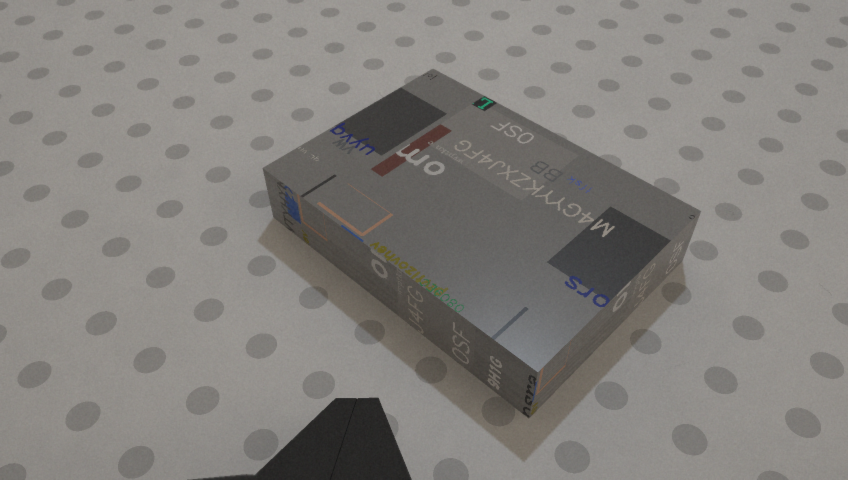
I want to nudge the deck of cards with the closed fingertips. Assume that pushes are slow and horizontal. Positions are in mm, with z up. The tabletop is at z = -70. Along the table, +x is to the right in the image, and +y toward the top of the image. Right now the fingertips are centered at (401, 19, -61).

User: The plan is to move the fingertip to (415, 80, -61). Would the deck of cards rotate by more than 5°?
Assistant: Yes
